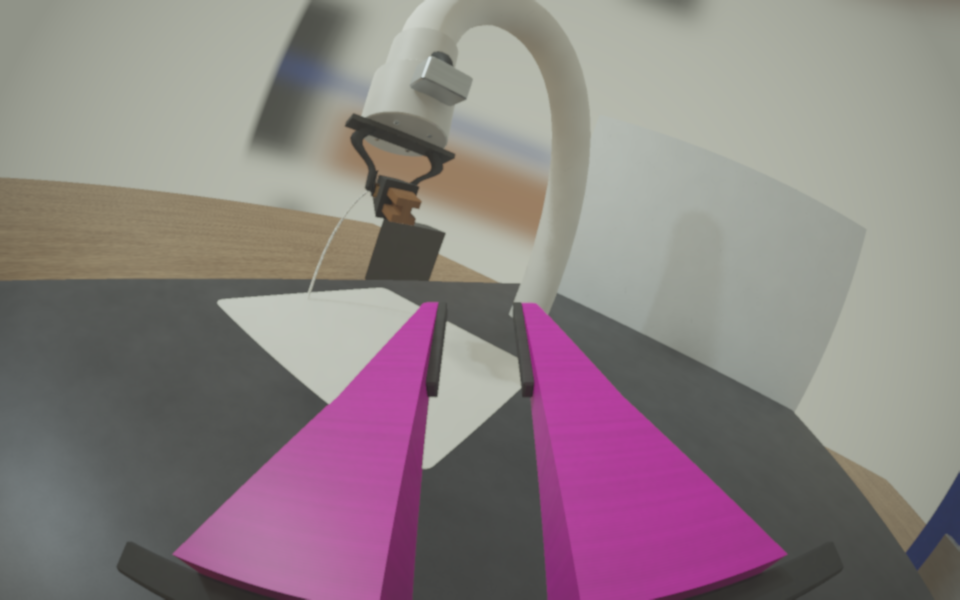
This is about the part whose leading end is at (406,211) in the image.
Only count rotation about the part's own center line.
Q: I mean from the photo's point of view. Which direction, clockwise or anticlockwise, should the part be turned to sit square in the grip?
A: Clockwise

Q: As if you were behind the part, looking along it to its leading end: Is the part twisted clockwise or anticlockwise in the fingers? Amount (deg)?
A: 5.8° clockwise

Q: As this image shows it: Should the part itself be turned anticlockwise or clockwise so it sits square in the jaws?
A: Clockwise
